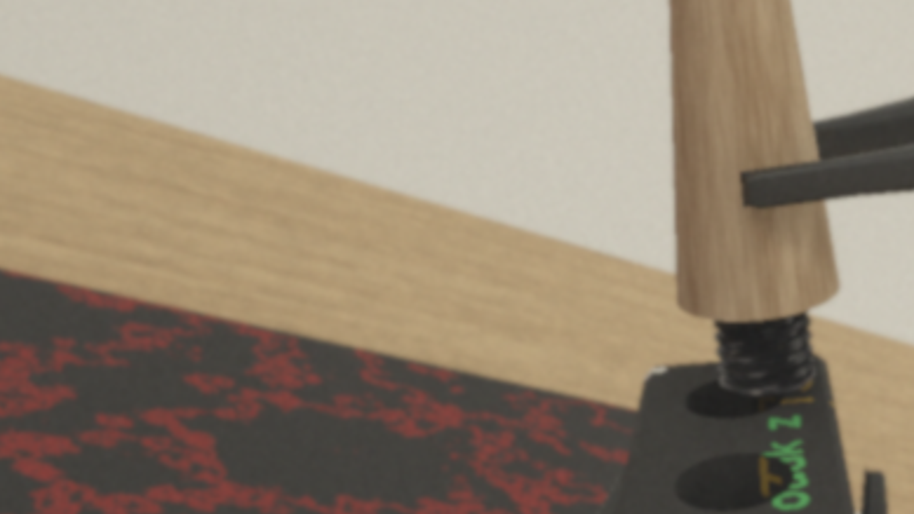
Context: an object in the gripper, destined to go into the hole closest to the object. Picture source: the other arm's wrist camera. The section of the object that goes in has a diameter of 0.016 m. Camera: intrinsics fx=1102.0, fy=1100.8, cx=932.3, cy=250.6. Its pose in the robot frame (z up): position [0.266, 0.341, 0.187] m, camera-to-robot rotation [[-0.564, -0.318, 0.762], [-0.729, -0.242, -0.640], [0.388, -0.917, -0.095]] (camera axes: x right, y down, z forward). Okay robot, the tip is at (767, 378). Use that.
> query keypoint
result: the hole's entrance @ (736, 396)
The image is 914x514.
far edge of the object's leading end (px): (766, 362)
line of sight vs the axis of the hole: 66°
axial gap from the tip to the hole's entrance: 2.4 mm
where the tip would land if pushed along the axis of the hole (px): (768, 392)
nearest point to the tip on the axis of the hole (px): (734, 383)
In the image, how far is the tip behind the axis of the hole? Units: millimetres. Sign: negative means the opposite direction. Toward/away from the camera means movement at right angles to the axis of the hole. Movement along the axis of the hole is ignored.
0.6
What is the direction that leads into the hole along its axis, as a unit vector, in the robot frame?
[-0.09, -0.43, -0.90]
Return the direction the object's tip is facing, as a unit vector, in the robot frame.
[-0.10, -0.46, -0.88]
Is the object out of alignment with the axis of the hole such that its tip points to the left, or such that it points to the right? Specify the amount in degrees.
1° right
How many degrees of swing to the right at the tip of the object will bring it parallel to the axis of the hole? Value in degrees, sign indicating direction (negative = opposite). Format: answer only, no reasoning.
-1
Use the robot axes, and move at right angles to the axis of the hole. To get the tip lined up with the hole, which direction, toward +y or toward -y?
+y
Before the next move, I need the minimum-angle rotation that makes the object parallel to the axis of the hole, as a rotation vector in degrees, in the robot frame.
[1, 0, 0]
